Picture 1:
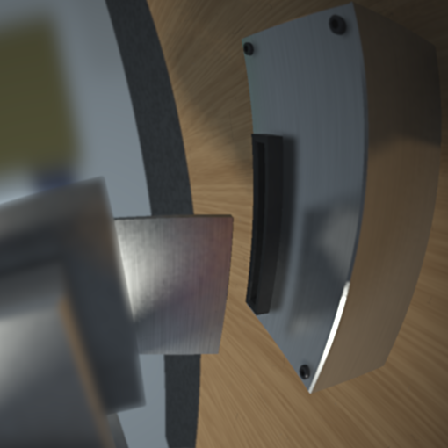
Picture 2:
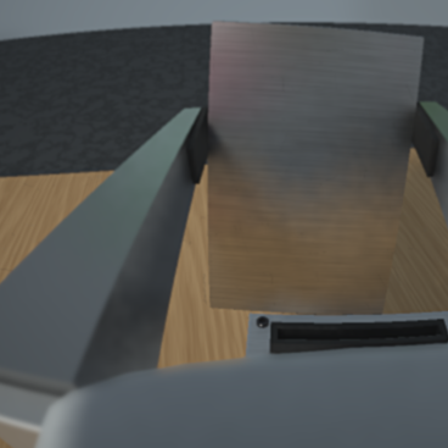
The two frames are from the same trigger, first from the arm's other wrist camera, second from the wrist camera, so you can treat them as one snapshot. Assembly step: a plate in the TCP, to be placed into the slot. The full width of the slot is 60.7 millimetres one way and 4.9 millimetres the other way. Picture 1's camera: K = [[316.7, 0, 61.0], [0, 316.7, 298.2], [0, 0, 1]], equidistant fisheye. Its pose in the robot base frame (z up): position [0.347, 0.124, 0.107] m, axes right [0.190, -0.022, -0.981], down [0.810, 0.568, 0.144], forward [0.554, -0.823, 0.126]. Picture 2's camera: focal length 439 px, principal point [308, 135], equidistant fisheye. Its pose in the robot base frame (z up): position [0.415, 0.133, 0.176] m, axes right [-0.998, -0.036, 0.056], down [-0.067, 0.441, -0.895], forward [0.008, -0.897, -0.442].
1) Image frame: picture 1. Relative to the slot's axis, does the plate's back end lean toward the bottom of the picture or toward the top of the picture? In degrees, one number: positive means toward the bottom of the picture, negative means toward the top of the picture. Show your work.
Leading end at [226, 291]
30 mm back along its center line: [149, 292]
If it were straight, that would be at [151, 303]
The difference has a component of 9.7 px toward the top of the picture
At about 2.69 px/mm, that's 9.7 / 2.69 = 3.6 mm
Its back end leans asin(3.6 / 30) = 7° that way, so its leading end points toward the bottom of the picture
Answer: -7
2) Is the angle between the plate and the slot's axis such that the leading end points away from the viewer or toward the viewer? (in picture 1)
toward
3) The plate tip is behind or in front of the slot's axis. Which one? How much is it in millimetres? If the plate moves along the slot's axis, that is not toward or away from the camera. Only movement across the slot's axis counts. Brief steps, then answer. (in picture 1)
Picture 1: leading end at [226, 291], slot at [258, 229]
Picture 2: leading end at [296, 310], slot at [361, 332]
Let g be the gap along the axis, d the offset away from picture 1's camera, and s the offset downward in picture 1
s ≈ 20.6 mm
In picture 1 it looks 14.9 mm out along the axis: 0.87 g + 0.5 d - 0.05 s = 14.9
In picture 2 it looks -23.2 mm across the axis (right is positive): -0.7 d - 0.71 s = -23.2
Solving: g = 11.3 mm, d = 12.2 mm
Answer: behind, 12.2 mm
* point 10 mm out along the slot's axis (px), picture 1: [234, 232]
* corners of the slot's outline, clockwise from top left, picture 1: [255, 141], [263, 143], [254, 306], [248, 299]
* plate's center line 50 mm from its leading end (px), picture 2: [307, 174]
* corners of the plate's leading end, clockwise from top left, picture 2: [211, 302], [380, 309], [382, 314], [209, 308]
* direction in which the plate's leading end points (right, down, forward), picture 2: [-0.08, 0.97, 0.25]
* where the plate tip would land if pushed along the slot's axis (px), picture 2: [295, 330]
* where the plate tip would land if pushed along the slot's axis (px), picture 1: [252, 287]
